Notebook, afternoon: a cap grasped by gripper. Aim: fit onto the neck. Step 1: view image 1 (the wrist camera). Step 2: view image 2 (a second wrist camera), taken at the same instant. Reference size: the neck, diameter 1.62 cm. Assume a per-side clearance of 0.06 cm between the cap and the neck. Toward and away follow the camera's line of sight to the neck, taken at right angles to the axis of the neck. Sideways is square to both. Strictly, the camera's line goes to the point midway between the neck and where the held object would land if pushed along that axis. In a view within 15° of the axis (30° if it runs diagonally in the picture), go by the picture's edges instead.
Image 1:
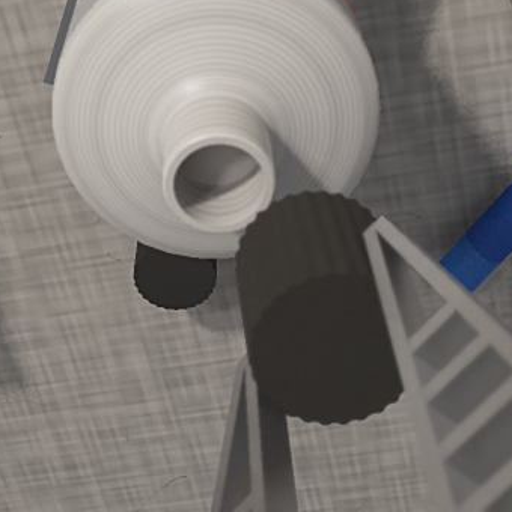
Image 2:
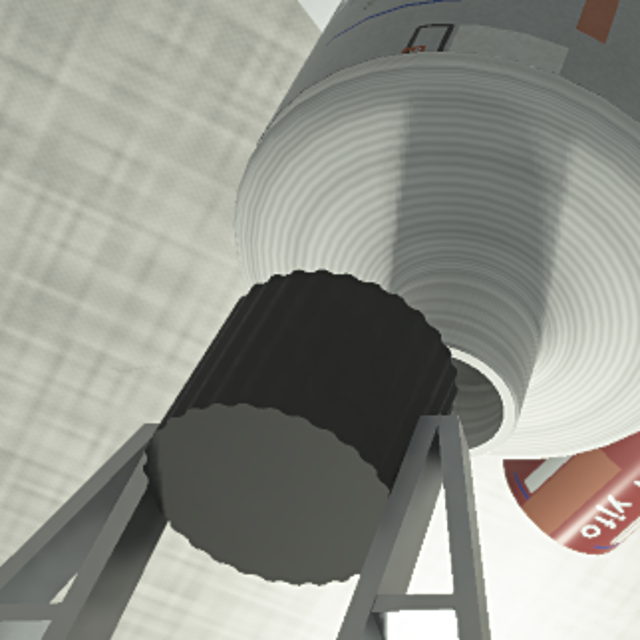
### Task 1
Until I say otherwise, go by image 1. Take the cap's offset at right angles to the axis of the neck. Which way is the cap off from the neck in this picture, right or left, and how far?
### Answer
Right, 12 mm
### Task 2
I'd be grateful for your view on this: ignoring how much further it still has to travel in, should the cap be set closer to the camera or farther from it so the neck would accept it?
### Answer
closer
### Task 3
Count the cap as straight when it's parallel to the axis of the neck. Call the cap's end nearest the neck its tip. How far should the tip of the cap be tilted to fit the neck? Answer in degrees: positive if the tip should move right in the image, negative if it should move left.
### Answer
+2.6°
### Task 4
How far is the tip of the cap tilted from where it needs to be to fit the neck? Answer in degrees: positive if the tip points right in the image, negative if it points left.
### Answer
-2.6°
